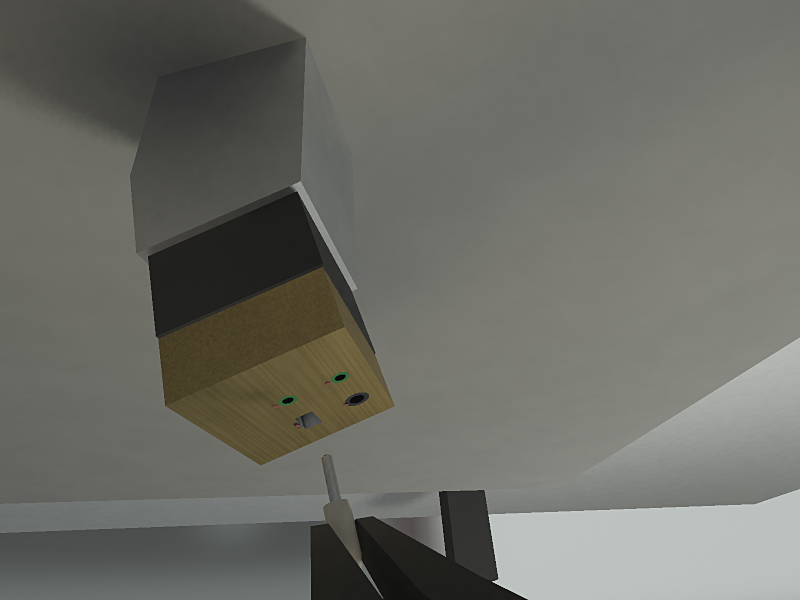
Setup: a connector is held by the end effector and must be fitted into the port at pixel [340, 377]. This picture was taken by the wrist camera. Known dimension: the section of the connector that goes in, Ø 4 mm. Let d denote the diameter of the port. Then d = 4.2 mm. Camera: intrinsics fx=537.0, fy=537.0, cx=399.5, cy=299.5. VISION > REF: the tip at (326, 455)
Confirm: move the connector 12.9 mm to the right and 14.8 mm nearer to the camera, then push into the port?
No. Tilt the connector's tail end 4° to the right, pivoting on its tip. Then make that move, and slide it straight in.
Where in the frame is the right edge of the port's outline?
(345, 375)
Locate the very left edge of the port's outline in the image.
(334, 379)
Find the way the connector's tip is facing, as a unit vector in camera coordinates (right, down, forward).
[-0.27, -0.75, 0.60]
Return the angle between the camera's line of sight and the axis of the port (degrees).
61°
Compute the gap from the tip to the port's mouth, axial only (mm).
20.6 mm
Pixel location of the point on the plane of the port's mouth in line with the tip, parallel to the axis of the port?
(312, 406)
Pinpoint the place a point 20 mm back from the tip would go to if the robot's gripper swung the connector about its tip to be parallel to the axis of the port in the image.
(341, 509)
